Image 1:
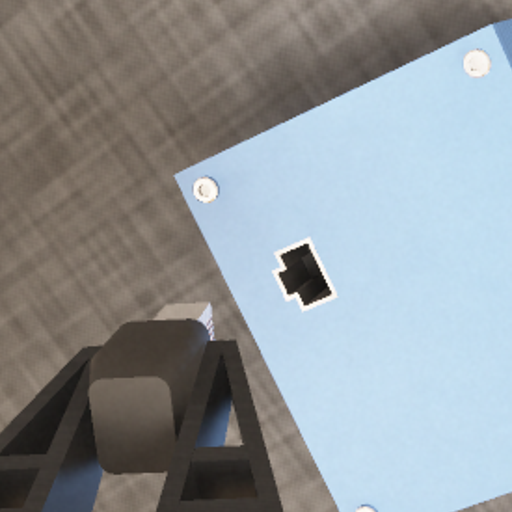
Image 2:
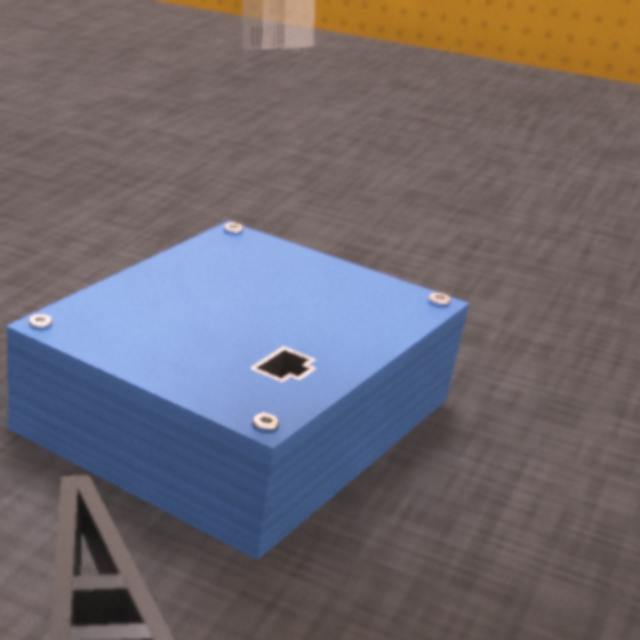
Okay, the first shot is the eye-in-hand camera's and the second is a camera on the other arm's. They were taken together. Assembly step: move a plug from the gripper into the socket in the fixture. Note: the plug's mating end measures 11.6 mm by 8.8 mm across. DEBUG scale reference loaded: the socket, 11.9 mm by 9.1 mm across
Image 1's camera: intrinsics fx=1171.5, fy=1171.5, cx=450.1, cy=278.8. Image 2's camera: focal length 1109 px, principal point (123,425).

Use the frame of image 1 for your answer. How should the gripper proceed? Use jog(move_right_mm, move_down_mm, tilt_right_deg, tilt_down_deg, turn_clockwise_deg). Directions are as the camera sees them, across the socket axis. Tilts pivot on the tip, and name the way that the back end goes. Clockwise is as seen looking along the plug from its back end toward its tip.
jog(-5.2, 7.3, -11, -1, -22)
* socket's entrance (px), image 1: (306,274)
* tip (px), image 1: (192,340)
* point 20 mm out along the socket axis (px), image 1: (272,300)
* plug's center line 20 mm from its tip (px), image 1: (159,388)
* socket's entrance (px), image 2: (282,364)
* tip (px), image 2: (277,48)
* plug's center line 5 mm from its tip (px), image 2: (278,20)
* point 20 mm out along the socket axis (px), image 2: (294,281)
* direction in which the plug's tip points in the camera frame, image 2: [0.03, 0.93, 0.38]
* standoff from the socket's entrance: 67.3 mm
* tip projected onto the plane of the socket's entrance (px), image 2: (242,359)
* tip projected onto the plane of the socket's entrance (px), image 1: (329,241)
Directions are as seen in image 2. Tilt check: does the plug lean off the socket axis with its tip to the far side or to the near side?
near side
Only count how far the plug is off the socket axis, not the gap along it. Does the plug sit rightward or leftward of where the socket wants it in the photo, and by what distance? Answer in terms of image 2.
Leftward, 9.0 mm
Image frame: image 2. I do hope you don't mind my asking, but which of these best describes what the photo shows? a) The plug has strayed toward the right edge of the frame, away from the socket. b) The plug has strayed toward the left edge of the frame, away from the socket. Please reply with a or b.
b
